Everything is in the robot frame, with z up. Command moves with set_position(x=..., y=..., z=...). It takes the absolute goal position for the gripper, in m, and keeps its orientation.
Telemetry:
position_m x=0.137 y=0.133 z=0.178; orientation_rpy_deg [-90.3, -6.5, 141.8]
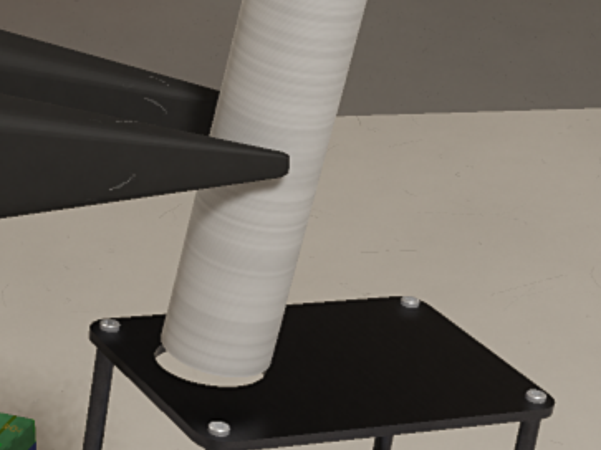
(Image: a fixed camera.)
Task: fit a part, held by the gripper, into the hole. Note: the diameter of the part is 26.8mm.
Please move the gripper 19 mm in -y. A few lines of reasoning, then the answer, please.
Now at x=0.137 y=0.133 z=0.178
Move by x=0.000 y=-0.019 z=0.000
x: 0.137 + 0.000 = 0.137
y: 0.133 - 0.019 = 0.114
z: 0.178 + 0.000 = 0.178
So: set_position(x=0.137, y=0.114, z=0.178)
